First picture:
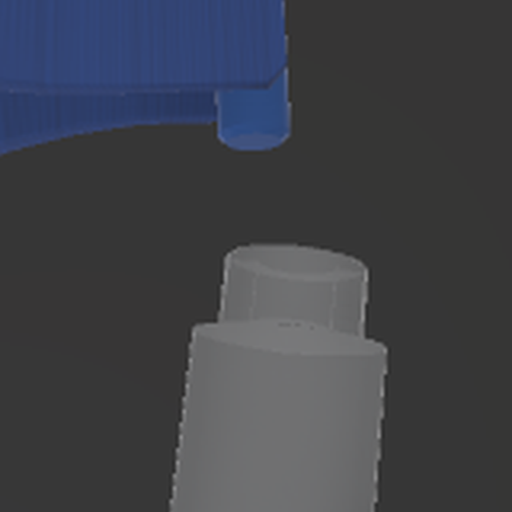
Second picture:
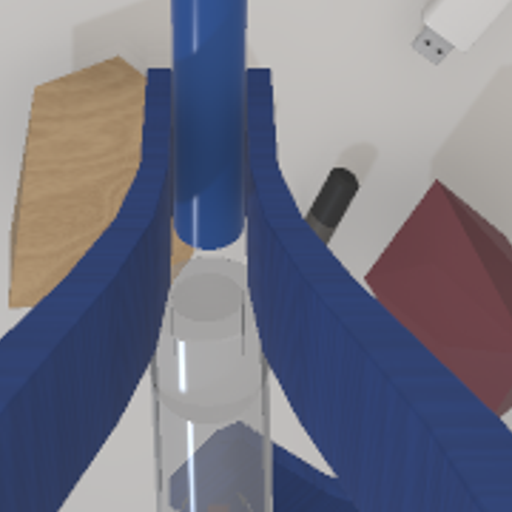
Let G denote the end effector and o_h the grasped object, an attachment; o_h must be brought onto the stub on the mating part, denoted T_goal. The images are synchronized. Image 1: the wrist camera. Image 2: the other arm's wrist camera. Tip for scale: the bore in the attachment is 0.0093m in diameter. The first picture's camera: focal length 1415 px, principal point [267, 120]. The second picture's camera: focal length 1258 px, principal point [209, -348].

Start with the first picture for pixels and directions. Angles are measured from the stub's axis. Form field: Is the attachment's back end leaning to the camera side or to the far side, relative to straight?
The back end leans 2.0° to the camera side.
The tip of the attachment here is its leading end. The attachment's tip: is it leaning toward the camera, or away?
away
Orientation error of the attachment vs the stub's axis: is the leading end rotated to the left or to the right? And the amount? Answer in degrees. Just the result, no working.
Right, 8.2°
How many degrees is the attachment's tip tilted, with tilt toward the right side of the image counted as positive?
8.2°
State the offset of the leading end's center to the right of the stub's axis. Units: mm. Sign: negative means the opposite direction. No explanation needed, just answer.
4
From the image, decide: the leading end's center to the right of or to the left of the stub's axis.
Right
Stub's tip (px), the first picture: [254, 142]
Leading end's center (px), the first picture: [297, 263]
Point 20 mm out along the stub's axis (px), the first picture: [260, 310]
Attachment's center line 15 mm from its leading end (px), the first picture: [284, 394]
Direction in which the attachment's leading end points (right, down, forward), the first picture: [0.10, -0.93, 0.35]
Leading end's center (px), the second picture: [207, 296]
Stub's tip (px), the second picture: [209, 229]
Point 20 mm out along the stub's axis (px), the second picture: [209, 357]
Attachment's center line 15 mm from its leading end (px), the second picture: [211, 400]
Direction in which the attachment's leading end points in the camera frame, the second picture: [-0.03, -0.98, -0.17]
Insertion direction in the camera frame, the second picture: [0.00, -0.95, -0.31]
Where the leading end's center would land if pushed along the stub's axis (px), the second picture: [207, 203]
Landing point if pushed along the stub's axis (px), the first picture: [291, 141]
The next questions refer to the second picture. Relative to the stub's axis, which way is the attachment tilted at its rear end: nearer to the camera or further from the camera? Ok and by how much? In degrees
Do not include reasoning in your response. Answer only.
Nearer, 8.3°
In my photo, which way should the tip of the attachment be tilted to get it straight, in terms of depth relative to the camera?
Toward the camera
